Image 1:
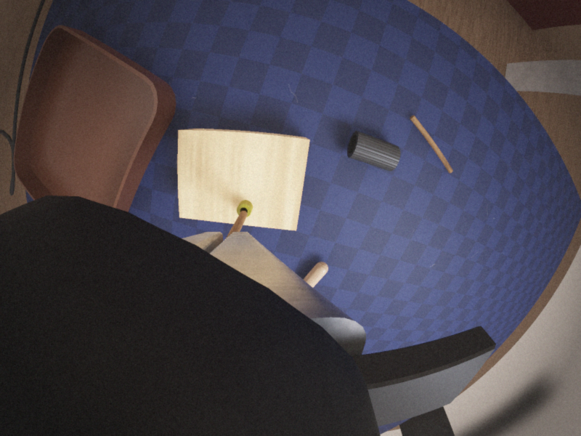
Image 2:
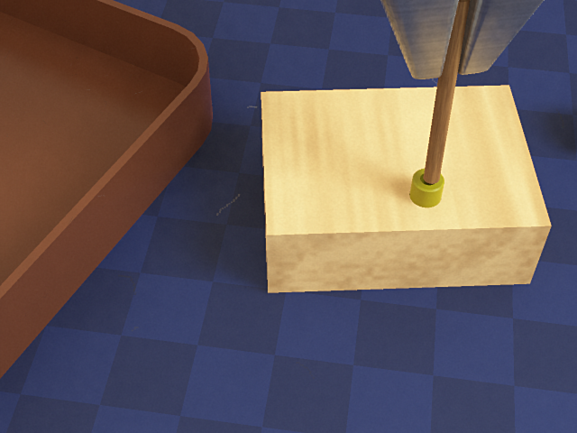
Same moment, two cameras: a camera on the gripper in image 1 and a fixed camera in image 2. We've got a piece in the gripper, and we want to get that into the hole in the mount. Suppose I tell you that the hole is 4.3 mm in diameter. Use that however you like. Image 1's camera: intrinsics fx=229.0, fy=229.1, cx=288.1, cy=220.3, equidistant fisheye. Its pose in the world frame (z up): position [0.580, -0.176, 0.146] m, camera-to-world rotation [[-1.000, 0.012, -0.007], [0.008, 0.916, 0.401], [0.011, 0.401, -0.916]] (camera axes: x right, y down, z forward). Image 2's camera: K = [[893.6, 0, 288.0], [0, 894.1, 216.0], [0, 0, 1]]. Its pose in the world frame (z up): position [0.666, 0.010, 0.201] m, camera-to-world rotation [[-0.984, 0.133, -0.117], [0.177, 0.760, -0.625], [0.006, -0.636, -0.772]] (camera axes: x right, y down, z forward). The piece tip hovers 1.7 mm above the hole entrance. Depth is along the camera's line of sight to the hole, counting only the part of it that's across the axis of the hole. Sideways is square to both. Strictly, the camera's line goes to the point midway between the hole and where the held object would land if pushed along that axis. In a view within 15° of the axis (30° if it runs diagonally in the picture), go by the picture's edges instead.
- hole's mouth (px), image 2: (428, 178)
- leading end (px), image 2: (431, 177)
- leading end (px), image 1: (243, 214)
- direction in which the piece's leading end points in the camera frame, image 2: [0.01, 0.66, 0.75]
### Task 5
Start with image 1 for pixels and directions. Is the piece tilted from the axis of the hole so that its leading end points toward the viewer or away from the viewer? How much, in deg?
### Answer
away, 2°
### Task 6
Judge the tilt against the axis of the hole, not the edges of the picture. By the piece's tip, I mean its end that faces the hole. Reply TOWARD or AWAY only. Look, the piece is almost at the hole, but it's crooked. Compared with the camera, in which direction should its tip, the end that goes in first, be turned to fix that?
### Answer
TOWARD
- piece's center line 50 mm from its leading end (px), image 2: (458, 12)
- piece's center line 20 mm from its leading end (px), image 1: (235, 229)
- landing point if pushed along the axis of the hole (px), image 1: (244, 213)
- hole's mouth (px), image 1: (243, 211)
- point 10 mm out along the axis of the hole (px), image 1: (240, 218)
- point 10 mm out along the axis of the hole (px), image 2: (433, 151)
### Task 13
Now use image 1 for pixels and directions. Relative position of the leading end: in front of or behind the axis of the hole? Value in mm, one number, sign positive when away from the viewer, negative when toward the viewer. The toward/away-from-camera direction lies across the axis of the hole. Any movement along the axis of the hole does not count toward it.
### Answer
+1.0
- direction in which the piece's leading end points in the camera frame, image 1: [0.00, -0.37, 0.93]
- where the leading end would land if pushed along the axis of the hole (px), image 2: (430, 182)
